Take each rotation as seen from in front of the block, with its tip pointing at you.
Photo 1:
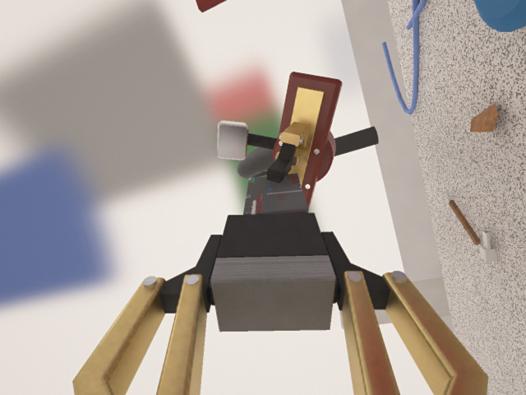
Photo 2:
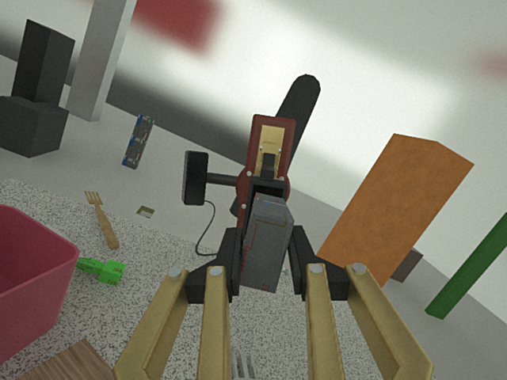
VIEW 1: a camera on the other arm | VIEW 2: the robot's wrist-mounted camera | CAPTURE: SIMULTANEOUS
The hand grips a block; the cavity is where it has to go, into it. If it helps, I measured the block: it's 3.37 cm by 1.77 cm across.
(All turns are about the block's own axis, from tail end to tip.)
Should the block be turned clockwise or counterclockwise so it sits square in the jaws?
Clockwise
